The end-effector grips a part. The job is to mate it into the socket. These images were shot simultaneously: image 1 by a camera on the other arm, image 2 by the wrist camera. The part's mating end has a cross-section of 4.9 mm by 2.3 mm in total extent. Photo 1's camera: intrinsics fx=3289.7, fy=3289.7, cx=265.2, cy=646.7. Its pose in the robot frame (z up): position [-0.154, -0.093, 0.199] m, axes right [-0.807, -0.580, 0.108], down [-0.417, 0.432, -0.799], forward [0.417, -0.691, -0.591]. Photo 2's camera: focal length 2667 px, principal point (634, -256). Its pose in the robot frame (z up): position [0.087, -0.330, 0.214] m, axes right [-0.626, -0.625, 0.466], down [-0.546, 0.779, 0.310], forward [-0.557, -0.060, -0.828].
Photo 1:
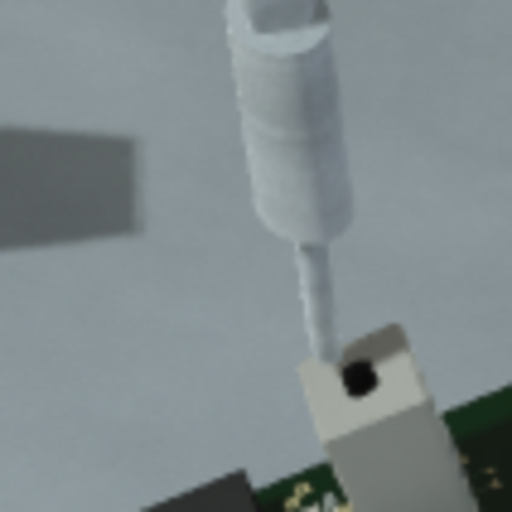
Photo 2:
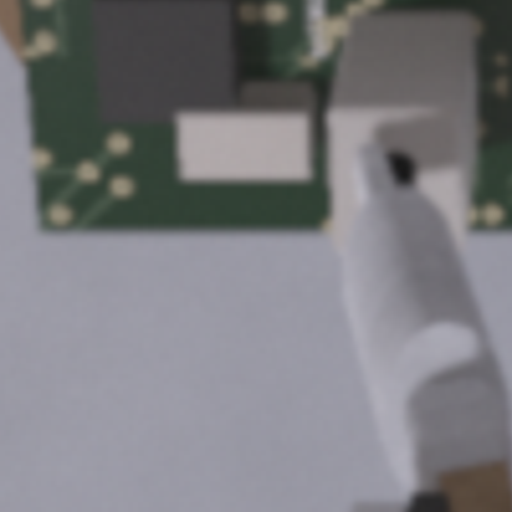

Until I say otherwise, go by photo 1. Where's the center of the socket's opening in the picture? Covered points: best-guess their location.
(359, 378)

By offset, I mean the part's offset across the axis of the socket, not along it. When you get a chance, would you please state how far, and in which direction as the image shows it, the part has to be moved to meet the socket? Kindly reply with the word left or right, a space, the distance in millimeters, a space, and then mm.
right 1.7 mm

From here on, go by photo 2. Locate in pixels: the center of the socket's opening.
(397, 184)

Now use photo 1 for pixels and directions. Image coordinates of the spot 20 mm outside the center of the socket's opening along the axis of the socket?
(278, 197)

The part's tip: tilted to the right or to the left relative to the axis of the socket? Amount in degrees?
Left, 14 degrees

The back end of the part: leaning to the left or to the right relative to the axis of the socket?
Right

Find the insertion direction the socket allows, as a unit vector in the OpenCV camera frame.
[0.36, 0.71, 0.61]

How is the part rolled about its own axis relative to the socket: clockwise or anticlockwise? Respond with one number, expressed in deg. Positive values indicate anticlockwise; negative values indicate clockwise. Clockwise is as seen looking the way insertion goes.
3

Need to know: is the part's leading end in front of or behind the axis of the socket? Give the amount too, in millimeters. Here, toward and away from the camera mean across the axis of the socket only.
Behind, 2.6 mm

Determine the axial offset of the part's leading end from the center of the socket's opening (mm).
2.3 mm

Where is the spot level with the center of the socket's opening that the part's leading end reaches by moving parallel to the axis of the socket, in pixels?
(335, 371)

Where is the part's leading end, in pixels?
(326, 350)

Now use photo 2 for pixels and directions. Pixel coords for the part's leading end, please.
(369, 170)

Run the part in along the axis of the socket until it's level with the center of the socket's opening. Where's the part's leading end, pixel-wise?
(371, 154)

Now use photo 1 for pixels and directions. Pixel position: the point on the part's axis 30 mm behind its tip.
(281, 44)

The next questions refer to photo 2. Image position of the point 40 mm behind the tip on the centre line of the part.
(467, 487)

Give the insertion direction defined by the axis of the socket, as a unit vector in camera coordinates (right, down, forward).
[0.00, -0.35, 0.94]

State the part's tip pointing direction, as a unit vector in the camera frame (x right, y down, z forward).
[-0.24, -0.34, 0.91]

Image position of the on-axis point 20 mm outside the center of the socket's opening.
(374, 331)

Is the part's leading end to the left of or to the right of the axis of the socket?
Left

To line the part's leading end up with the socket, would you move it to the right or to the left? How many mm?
Right, 2.3 mm
